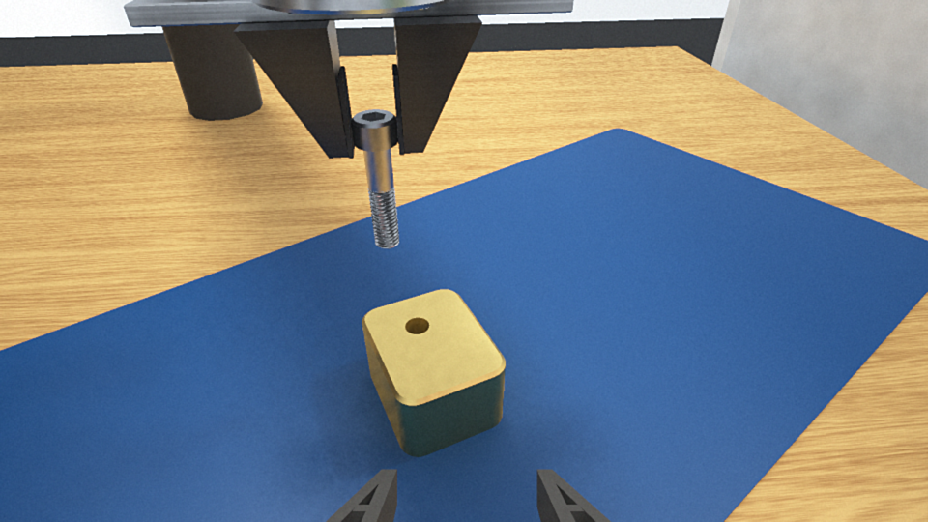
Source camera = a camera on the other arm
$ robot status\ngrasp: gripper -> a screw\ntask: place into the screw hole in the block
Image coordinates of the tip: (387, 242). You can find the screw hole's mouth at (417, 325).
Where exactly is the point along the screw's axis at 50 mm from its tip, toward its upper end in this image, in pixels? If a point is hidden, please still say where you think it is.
(374, 122)
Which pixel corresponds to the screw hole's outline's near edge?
(418, 334)
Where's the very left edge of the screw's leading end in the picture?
(375, 243)
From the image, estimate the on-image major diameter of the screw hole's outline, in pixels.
24 px
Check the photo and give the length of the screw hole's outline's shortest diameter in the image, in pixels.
17 px
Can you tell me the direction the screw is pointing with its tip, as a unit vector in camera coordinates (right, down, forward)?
[0.00, 0.80, 0.60]
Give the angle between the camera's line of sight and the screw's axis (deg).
56 degrees
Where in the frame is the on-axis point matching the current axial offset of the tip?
(410, 236)
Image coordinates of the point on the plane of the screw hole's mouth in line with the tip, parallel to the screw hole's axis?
(397, 331)
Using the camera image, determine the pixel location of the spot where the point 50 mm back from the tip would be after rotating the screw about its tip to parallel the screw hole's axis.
(374, 121)
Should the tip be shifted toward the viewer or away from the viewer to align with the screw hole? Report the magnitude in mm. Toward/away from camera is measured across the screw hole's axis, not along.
Away, 2.5 mm
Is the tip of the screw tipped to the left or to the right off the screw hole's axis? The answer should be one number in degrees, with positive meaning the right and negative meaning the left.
0
